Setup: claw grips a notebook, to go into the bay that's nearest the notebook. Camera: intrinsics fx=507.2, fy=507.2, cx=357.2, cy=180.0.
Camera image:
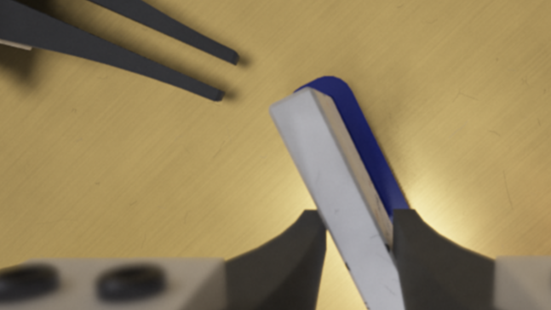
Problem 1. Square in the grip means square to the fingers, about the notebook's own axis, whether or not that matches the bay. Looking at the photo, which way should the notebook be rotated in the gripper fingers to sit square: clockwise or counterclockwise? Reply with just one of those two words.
clockwise

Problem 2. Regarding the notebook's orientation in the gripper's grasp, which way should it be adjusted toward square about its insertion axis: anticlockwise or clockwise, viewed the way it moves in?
Clockwise

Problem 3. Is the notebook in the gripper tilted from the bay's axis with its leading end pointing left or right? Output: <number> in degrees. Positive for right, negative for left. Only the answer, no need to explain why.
-1

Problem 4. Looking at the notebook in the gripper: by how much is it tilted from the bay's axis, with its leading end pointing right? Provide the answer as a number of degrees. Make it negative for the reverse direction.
-1

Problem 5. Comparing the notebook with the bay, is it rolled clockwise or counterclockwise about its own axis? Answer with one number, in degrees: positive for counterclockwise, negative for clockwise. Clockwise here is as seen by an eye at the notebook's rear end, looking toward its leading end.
-1

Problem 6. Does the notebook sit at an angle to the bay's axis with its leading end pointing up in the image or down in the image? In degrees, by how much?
down, 1°

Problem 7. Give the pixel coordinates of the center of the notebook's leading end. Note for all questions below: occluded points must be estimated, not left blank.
(355, 178)

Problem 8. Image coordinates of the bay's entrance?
(355, 175)

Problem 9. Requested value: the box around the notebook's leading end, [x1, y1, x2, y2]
[308, 97, 400, 255]

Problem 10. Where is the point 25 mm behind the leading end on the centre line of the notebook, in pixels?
(355, 186)

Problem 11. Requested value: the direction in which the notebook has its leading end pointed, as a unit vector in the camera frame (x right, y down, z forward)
[-0.01, -0.14, 0.99]

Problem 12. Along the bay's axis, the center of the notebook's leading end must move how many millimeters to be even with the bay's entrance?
Unclear when looking along the axis: roughly 0 to 16 mm. A look from the side would help.

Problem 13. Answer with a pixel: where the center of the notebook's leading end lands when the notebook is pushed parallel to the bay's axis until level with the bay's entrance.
(355, 175)

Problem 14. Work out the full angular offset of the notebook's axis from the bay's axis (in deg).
1°
